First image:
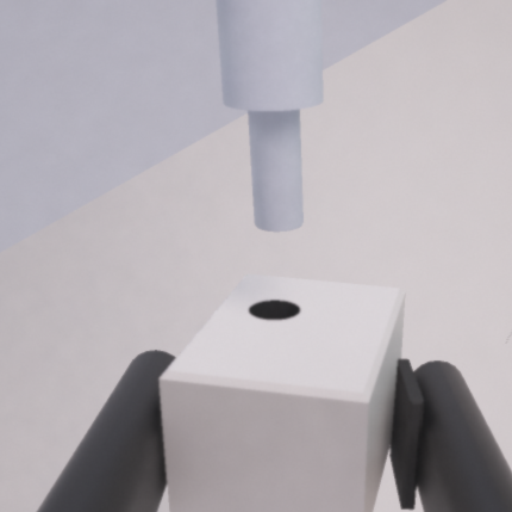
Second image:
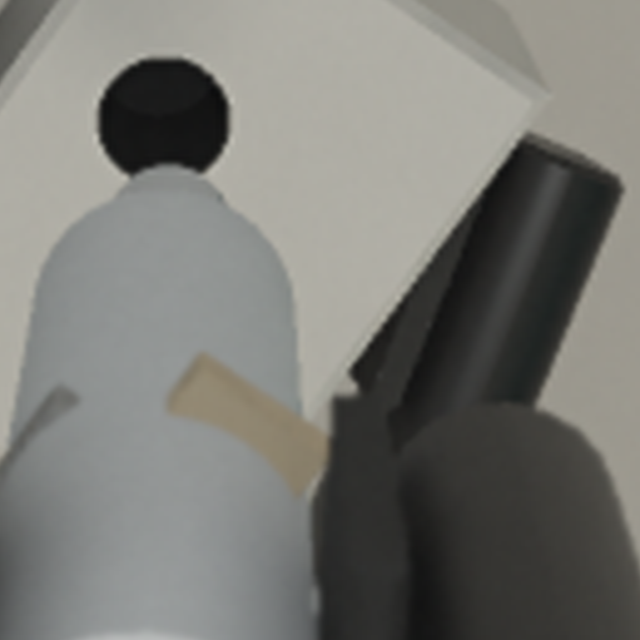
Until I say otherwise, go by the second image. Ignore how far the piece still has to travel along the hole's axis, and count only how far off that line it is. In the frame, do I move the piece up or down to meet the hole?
up

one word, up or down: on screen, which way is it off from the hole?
down

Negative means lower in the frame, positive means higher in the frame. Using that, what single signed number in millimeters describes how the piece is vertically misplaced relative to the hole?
-2.1 mm

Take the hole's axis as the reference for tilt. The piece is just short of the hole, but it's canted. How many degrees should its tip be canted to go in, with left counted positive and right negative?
+2°
